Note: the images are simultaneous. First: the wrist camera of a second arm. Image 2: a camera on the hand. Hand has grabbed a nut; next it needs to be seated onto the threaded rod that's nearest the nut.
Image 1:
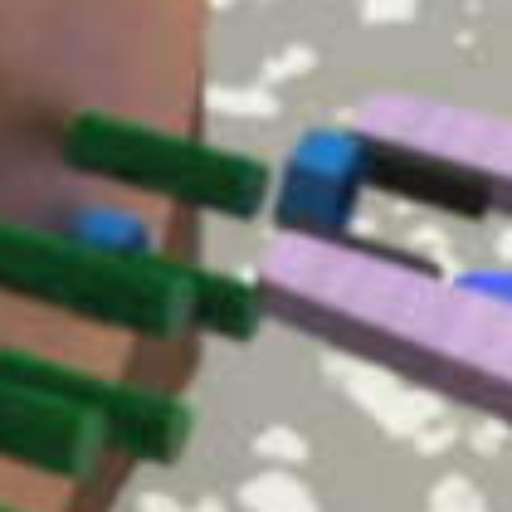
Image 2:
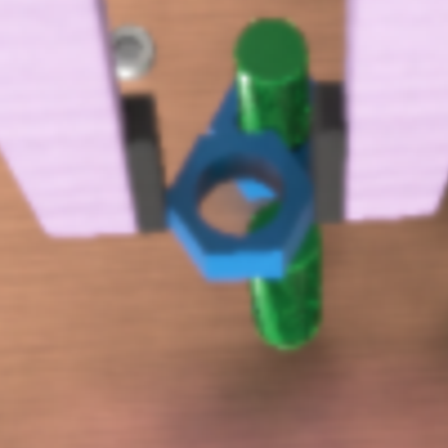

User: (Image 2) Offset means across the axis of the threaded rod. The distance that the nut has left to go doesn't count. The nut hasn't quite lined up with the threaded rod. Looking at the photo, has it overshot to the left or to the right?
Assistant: It has overshot to the left.
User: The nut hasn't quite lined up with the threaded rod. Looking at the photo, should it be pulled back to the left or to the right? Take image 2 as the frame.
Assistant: It should be pulled back to the right.
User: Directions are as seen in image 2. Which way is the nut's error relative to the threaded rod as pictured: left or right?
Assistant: Left
